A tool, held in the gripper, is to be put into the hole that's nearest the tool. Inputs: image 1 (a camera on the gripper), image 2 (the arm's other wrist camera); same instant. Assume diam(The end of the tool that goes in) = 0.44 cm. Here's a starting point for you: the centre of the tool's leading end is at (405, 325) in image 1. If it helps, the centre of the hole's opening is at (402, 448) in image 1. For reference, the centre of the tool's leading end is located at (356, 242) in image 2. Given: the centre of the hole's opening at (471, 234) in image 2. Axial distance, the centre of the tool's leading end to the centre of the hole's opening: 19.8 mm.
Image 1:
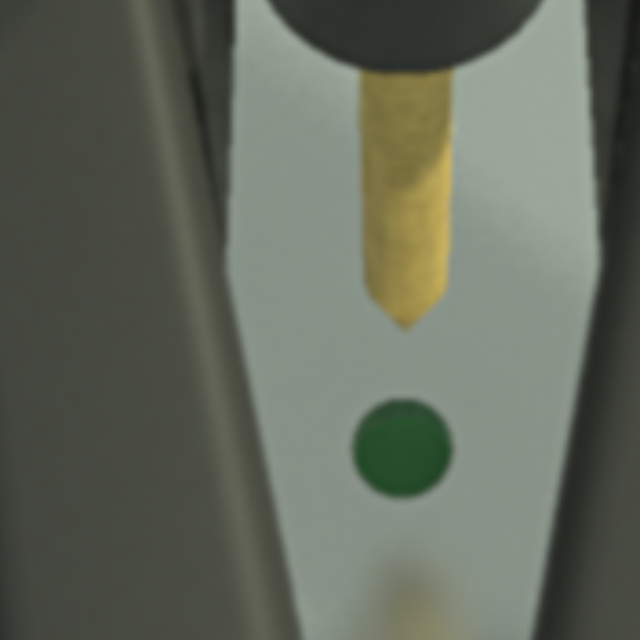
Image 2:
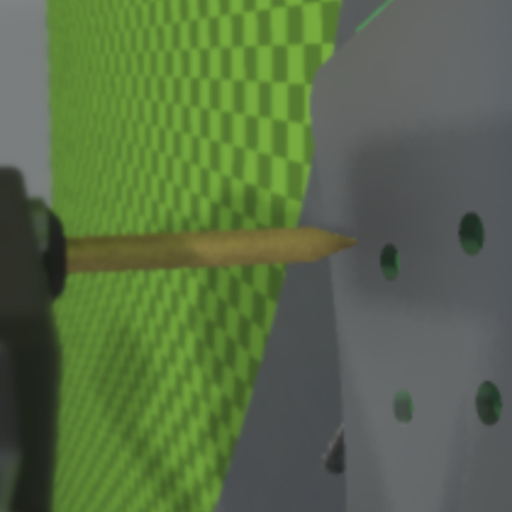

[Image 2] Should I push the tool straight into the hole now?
Yes. It's lined up and straight, so slide it straight in.
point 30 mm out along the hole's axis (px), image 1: (399, 238)
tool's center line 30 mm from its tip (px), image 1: (405, 65)
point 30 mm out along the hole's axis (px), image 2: (285, 243)
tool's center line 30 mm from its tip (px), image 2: (139, 252)
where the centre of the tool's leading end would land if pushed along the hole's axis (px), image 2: (473, 235)
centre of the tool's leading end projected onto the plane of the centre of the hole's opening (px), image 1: (406, 456)
